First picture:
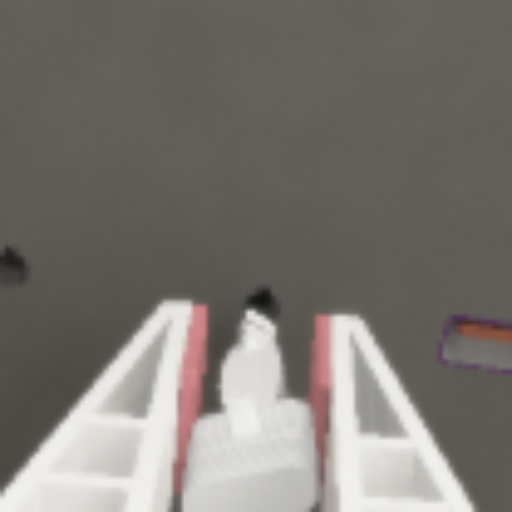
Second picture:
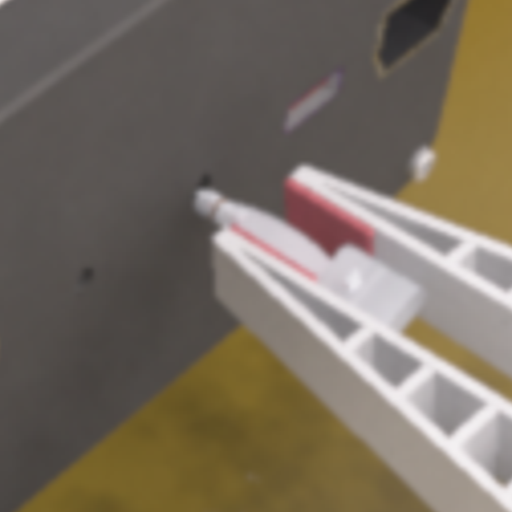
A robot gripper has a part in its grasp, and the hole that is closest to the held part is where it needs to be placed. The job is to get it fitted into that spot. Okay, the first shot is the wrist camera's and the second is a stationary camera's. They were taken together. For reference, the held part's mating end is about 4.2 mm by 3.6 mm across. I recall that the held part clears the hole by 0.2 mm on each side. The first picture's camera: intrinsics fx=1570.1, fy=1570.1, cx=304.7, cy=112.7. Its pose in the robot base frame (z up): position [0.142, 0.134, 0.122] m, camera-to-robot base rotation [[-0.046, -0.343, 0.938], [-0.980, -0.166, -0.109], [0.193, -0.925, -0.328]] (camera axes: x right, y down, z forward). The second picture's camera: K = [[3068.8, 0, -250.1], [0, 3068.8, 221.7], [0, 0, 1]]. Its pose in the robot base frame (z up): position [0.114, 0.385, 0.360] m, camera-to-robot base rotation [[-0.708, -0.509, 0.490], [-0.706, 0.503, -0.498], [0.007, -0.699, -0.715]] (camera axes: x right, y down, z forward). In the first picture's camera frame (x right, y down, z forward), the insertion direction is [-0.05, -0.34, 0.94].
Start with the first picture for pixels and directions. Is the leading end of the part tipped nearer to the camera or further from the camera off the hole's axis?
Further
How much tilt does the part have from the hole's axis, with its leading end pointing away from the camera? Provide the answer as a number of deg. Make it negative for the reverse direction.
6
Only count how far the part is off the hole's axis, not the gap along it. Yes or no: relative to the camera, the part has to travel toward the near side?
Yes
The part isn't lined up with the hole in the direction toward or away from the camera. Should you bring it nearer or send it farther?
Nearer
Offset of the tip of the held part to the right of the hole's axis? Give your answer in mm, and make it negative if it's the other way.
-0.6
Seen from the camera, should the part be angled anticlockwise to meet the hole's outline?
No
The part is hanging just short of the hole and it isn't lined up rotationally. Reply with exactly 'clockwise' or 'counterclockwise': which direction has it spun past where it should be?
counterclockwise
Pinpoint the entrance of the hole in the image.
(260, 309)
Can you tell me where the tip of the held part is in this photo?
(255, 331)
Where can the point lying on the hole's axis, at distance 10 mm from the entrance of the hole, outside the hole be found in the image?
(262, 357)
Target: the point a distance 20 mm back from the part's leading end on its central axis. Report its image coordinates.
(252, 414)
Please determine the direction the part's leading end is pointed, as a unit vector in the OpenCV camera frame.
[-0.02, -0.24, 0.97]
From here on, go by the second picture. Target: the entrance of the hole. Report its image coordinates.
(202, 187)
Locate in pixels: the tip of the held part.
(201, 200)
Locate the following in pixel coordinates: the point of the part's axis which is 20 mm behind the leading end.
(309, 266)
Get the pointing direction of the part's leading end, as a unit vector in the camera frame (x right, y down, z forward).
[-0.67, -0.46, 0.58]
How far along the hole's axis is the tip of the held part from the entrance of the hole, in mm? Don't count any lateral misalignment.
0.3 mm
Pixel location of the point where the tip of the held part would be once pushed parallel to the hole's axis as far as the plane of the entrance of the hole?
(200, 199)
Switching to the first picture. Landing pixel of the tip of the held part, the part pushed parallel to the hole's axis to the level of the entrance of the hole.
(255, 329)
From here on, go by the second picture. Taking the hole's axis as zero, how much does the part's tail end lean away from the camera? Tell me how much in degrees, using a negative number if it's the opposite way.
-6
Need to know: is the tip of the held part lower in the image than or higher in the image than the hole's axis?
Lower
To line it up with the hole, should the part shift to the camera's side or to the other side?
the camera's side
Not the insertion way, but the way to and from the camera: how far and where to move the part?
1.7 mm closer to the camera
